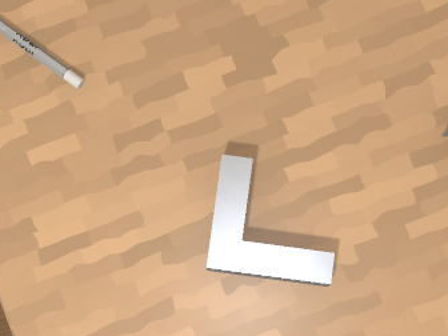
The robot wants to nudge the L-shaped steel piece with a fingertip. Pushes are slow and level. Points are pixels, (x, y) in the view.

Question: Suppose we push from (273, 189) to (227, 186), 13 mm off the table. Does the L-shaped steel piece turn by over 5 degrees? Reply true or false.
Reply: true
